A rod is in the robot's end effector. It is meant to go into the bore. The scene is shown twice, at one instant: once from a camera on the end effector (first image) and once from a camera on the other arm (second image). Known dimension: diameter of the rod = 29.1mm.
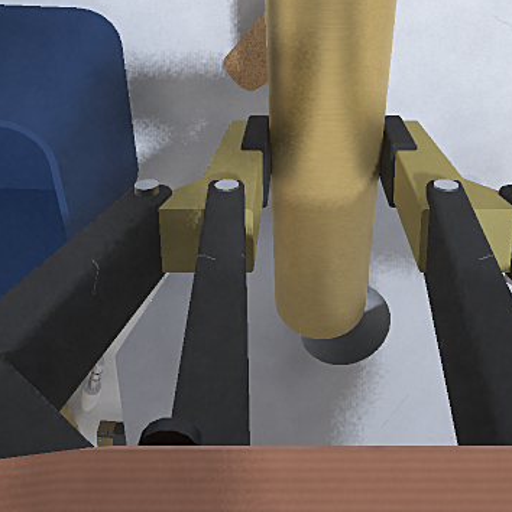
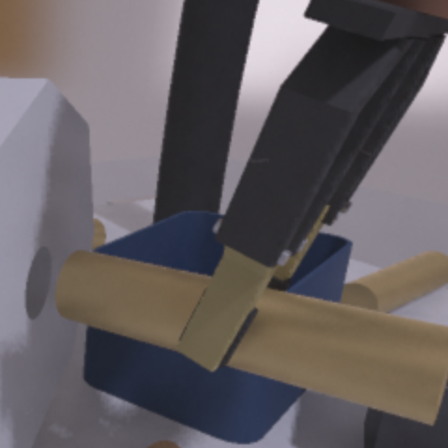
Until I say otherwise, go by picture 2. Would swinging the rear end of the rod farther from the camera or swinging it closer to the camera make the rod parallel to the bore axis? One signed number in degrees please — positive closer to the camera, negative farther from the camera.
-13
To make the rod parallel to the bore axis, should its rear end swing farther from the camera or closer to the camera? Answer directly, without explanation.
farther
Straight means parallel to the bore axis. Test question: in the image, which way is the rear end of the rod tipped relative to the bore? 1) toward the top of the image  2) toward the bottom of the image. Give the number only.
2
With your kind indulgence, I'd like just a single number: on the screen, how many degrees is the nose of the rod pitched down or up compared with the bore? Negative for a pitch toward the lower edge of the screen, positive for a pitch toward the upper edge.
+4°
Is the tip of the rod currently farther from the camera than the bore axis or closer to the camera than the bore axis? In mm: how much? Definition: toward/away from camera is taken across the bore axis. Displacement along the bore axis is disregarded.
4.7 mm farther
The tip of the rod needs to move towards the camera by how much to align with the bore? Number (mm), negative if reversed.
4.7
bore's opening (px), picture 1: [343, 320]
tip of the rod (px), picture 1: [320, 297]
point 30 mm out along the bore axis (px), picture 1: [325, 260]
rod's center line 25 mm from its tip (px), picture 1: [322, 244]
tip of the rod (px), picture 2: [74, 284]
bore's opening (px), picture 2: [38, 283]
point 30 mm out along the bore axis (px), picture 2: [111, 296]
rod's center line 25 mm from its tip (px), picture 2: [131, 298]
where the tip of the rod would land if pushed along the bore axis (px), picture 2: [43, 279]
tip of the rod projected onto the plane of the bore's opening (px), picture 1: [329, 323]
